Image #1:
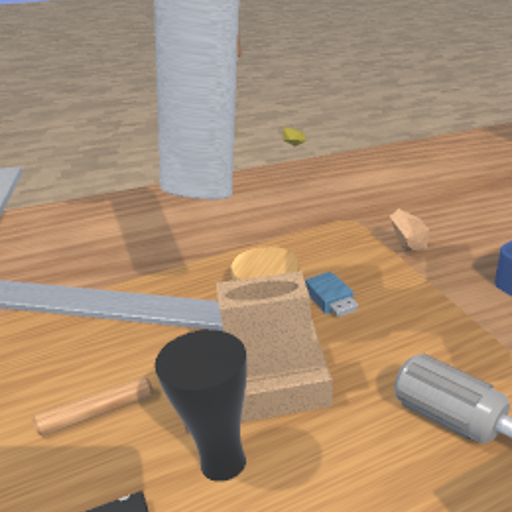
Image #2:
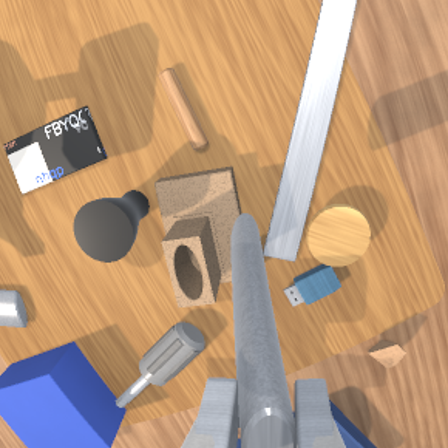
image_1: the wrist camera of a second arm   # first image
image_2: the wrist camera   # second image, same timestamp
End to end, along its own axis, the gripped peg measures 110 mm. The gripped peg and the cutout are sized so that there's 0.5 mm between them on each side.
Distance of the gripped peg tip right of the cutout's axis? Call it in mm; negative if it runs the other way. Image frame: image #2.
22.3
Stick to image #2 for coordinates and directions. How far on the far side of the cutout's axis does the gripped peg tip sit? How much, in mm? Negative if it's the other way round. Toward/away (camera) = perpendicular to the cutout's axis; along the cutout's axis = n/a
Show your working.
Image #2: tip at (245, 244), cutout at (188, 273)
Image #1: tip at (196, 193), cutout at (262, 289)
Let g be the gap along the axis, d the offset away from image #2's camera, and s the offset to the right in image #2
s ≈ 22.3 mm
In image #2 it looks -21.5 mm out along the axis: 0.41 g + 0.91 d - 0.1 s = -21.5
In image #1 it looks 45.8 mm out along the axis: 0.82 g - 0.22 d + 0.53 s = 45.8
Solving: g = 31.9 mm, d = -35.5 mm
Final answer: -35.5
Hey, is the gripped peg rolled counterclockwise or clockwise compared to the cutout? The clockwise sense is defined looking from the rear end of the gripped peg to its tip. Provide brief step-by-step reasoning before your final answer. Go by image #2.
Across its tip, its midline runs from (233, 244) to (257, 243)
Matched to the cutout, that would run from (233, 246) to (257, 242)
So it's rolled about 10° clockwise
Final answer: clockwise
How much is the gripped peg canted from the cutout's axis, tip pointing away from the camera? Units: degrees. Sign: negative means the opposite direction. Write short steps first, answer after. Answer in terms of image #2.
Tip at (245, 244)
50 mm back along its center line: (252, 310)
If it were straight, that would be at (240, 291)
The difference has a component of 16.4 px farther from the camera
At about 2.63 px/mm, that's 16.4 / 2.63 = 6.2 mm
Its rear end leans asin(6.2 / 50) = 7° that way, so its tip points closer to the camera
Final answer: -7
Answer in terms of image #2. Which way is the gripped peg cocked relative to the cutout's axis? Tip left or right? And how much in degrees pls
left, 7°
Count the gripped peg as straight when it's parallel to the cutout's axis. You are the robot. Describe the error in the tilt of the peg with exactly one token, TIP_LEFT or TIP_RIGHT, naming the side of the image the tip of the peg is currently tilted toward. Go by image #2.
TIP_LEFT
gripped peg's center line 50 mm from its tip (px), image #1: (196, 77)
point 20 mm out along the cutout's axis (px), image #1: (257, 251)
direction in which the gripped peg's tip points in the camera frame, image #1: [-0.15, 0.81, 0.56]
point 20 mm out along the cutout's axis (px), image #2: (182, 288)
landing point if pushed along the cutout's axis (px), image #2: (247, 224)
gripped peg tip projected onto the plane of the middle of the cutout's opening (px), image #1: (207, 254)
